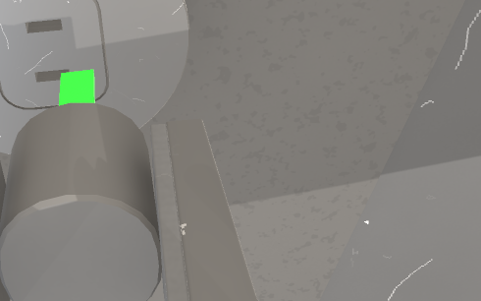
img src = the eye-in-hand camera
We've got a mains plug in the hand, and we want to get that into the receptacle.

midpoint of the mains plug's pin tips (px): (82, 100)
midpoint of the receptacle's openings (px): (48, 51)
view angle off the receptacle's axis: 33.9°
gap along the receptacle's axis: 13.9 mm
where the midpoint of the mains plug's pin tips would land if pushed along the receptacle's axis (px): (83, 60)
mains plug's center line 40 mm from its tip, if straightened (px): (77, 272)
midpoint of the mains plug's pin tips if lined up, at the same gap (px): (43, 91)
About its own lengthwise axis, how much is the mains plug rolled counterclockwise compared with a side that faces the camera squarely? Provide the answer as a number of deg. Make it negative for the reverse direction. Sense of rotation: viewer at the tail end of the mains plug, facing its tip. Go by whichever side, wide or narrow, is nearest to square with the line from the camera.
+8.3
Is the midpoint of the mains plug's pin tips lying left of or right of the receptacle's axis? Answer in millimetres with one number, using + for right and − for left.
+7.6
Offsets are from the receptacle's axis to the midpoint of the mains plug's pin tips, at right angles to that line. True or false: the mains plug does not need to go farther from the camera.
True
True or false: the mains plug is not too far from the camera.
False
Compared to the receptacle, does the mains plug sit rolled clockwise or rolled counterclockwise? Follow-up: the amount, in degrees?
counterclockwise, 1.0°
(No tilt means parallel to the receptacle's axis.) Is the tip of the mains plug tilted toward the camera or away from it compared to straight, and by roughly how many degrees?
Away from the camera, 3.3°
